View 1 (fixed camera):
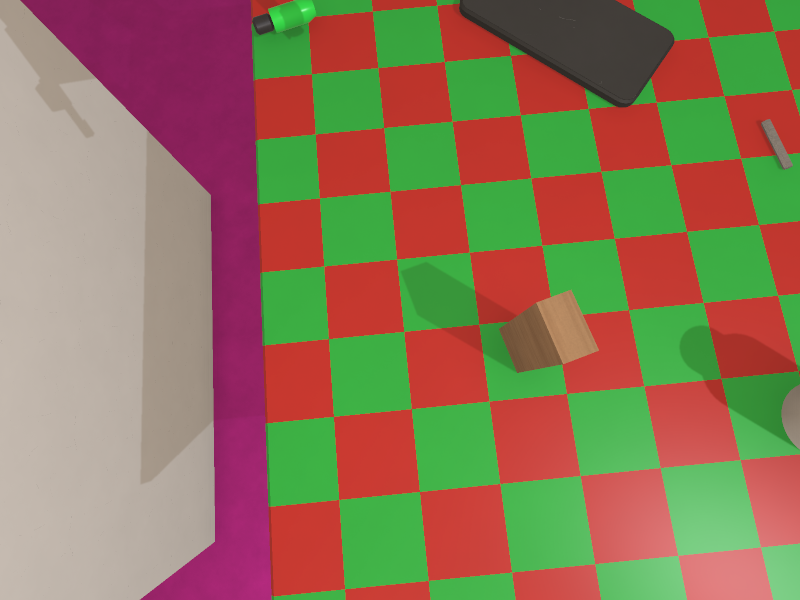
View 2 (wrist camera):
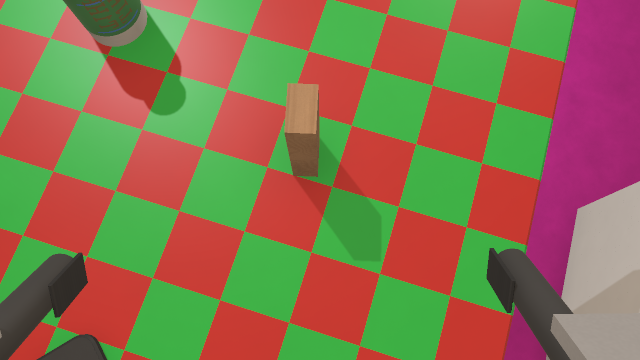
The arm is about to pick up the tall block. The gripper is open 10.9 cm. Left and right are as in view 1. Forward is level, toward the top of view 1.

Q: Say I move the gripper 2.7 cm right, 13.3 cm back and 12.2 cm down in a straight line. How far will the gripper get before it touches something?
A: All the way
